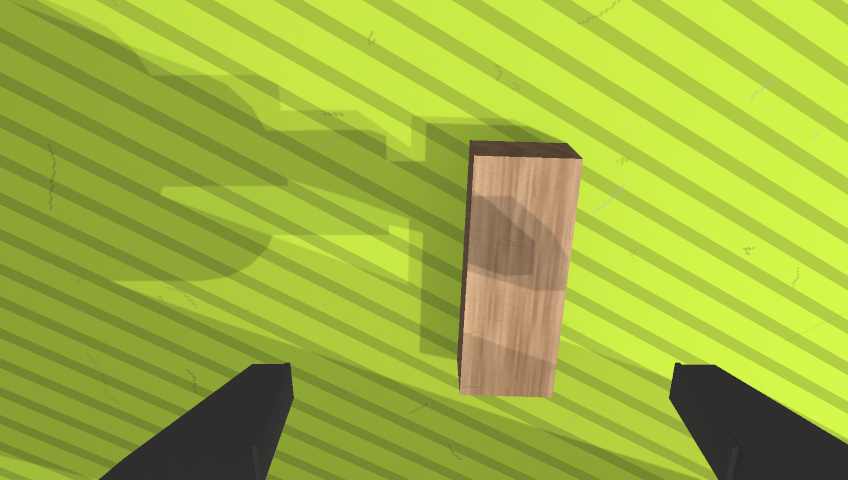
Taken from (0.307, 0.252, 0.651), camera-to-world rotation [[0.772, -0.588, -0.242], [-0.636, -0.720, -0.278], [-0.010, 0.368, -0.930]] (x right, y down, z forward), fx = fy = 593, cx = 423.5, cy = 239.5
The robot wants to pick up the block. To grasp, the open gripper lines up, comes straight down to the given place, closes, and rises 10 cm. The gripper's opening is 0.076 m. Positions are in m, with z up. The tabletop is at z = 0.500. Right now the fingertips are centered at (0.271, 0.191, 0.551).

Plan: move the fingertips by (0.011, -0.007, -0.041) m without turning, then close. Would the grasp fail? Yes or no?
No

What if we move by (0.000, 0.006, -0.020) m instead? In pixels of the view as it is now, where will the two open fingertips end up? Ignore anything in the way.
(292, 312) and (624, 311)

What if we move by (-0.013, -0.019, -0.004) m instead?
(314, 457) and (658, 457)
